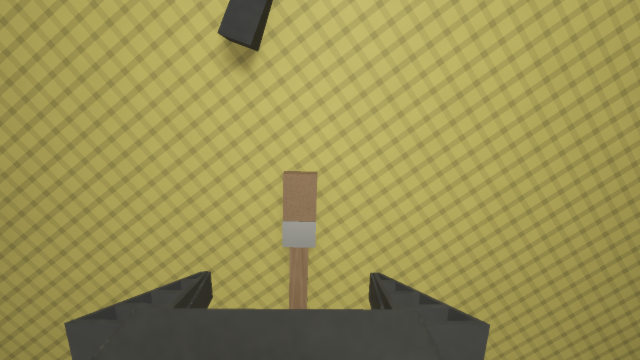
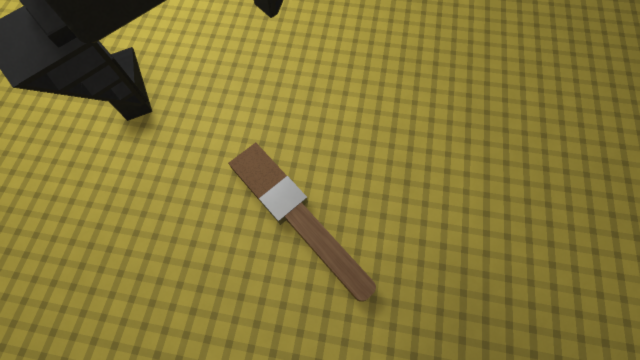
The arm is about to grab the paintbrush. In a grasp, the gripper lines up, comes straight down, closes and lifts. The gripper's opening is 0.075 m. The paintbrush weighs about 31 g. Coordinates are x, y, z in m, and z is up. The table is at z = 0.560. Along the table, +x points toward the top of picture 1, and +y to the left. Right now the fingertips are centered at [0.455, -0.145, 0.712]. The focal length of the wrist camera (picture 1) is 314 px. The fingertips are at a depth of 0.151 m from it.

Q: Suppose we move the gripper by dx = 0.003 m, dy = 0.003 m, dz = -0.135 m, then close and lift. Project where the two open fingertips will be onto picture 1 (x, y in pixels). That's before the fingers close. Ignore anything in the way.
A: [256, 194] and [340, 195]

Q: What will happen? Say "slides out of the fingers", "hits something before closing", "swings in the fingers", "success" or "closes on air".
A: closes on air
